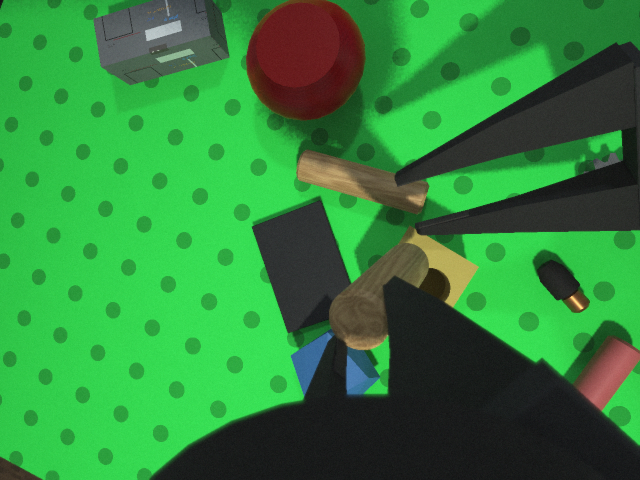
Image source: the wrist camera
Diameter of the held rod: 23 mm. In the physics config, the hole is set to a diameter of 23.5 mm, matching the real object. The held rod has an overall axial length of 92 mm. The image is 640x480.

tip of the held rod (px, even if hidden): (407, 263)
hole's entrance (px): (430, 287)
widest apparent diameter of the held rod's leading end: 36 px
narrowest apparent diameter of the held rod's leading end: 34 px
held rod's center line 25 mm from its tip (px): (397, 275)

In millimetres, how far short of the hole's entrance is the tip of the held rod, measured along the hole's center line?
Can't tell exactly when looking along the axis: about 13 to 44 mm. A look from the side would settle it.
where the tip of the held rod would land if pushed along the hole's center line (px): (407, 263)
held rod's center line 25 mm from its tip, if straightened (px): (407, 263)

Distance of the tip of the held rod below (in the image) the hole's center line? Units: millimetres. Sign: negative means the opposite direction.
-14.4

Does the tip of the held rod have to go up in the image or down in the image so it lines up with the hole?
down

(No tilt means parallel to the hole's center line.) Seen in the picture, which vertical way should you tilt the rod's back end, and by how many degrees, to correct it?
Up, 13°

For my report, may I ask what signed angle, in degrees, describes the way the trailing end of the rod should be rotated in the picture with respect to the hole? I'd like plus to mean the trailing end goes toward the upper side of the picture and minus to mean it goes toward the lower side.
+13°

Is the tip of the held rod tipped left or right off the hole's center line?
right

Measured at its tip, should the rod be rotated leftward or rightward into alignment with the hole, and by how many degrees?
Leftward, 11°
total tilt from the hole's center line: 17°
